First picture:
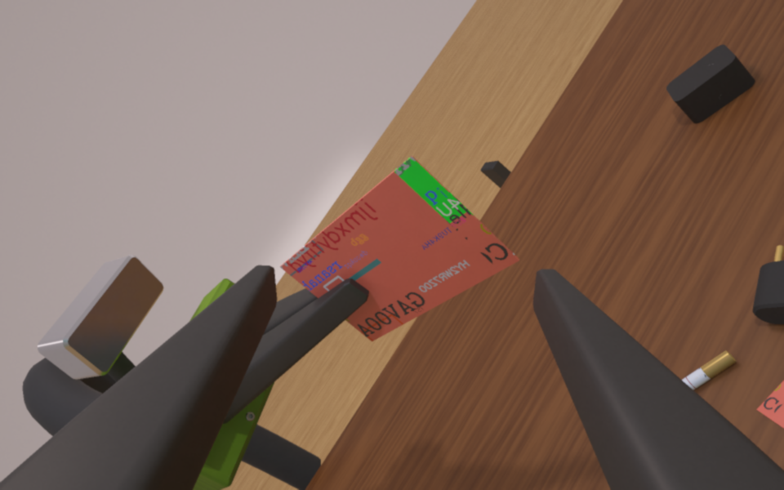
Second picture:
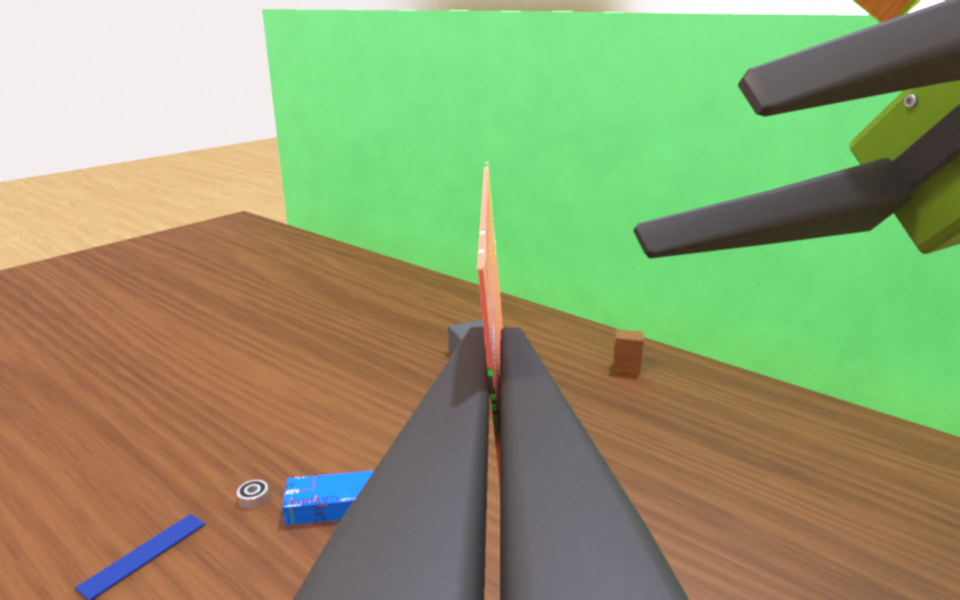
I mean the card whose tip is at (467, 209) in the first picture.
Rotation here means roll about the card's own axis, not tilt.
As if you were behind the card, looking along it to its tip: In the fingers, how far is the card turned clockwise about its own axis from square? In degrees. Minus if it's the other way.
-5
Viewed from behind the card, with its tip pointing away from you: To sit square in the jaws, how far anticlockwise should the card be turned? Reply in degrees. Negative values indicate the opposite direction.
-5
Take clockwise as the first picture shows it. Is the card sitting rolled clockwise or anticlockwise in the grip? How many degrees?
5° clockwise
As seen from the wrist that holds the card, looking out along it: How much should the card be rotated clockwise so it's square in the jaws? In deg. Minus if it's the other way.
5
